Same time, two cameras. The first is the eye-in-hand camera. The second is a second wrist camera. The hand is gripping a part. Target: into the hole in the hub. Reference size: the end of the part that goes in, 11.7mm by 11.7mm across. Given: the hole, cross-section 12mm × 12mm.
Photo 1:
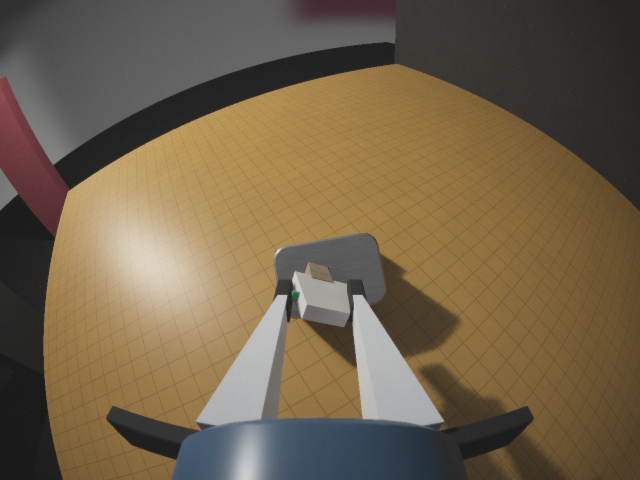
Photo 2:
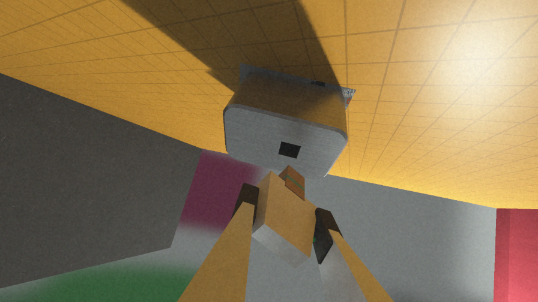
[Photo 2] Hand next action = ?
Tilt the part's tail end 25.9° to the far side, pivoting on its tip. Twist it 26.4° counterclockwise, as seen from its tail end. Shift the part 3 mm left and 5 mm to the near side. Then push it straight in.
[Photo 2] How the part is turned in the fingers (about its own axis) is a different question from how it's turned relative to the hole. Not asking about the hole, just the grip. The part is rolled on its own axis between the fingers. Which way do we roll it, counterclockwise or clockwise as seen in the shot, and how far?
Counterclockwise, 18.2°
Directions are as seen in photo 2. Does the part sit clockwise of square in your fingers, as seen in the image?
Yes
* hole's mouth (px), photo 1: (321, 278)
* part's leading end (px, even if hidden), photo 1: (314, 271)
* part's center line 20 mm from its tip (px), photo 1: (318, 286)
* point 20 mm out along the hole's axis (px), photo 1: (322, 277)
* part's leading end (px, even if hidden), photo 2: (290, 175)
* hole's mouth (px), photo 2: (289, 150)
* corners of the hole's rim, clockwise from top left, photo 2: (281, 141), (301, 146), (296, 158), (278, 154)
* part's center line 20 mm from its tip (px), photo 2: (287, 196)
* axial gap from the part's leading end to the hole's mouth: 15 mm
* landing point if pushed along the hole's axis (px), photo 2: (293, 156)
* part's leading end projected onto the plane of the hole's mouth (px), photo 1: (314, 272)
